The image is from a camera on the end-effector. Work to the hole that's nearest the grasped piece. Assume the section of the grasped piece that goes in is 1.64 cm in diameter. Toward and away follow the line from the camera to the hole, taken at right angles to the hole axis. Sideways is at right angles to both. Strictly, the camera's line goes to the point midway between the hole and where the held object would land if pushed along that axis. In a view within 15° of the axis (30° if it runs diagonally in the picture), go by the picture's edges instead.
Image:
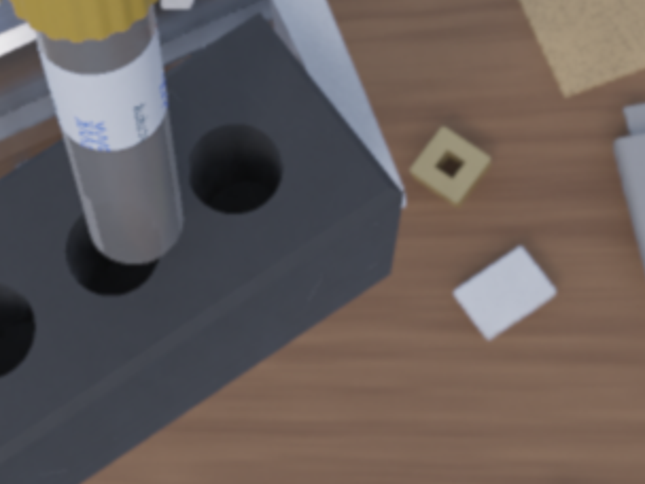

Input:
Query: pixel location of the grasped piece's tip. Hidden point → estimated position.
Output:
(136, 223)
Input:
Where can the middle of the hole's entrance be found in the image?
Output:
(112, 248)
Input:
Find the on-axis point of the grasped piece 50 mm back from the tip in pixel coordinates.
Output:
(101, 52)
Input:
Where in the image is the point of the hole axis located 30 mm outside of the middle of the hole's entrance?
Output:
(81, 196)
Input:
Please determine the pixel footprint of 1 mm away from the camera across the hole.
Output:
5.3
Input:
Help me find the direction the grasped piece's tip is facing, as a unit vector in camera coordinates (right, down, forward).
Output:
[0.12, 0.60, 0.79]
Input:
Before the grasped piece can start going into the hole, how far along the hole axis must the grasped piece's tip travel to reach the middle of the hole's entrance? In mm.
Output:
10.1 mm
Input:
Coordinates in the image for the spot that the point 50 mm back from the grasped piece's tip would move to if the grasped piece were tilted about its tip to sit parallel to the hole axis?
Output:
(81, 116)
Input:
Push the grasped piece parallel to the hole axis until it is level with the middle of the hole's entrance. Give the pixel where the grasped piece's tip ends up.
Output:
(144, 239)
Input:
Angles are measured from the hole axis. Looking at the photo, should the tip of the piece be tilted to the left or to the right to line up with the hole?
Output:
To the right.
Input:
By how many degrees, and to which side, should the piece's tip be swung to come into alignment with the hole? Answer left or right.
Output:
7.9 degrees, right
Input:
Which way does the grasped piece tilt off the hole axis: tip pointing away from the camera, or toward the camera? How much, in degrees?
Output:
Toward, 8.7°
